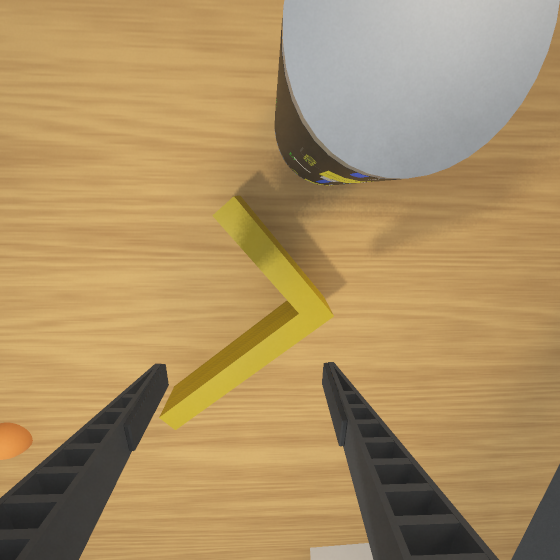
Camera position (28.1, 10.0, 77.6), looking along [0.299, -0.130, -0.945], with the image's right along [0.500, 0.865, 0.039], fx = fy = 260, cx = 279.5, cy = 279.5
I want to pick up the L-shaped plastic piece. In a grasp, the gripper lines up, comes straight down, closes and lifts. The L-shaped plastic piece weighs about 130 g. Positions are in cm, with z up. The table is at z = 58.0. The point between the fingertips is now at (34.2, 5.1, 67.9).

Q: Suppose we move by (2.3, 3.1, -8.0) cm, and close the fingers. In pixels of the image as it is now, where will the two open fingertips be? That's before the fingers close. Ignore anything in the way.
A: (260, 306) and (351, 306)

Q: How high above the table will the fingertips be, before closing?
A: 1.9 cm

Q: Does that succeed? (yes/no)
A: yes

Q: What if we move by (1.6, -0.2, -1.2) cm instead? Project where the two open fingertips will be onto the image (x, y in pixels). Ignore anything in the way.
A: (191, 382) and (327, 381)

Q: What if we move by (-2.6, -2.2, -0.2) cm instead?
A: (89, 351) and (251, 350)

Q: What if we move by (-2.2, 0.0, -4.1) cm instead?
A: (170, 298) and (291, 299)

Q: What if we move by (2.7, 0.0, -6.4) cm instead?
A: (225, 341) and (322, 340)
